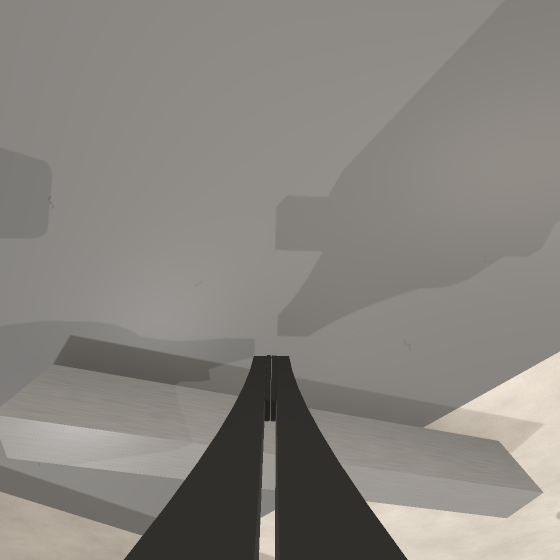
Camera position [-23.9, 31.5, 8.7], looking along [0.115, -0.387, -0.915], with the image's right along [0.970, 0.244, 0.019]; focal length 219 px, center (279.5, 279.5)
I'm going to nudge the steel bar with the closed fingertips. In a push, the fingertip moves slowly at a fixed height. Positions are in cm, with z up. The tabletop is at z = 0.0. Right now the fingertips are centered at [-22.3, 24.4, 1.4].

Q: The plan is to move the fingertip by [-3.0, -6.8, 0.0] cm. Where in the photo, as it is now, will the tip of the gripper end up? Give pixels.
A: [188, 448]

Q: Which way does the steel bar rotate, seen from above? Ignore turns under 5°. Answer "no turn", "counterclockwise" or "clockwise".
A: counterclockwise
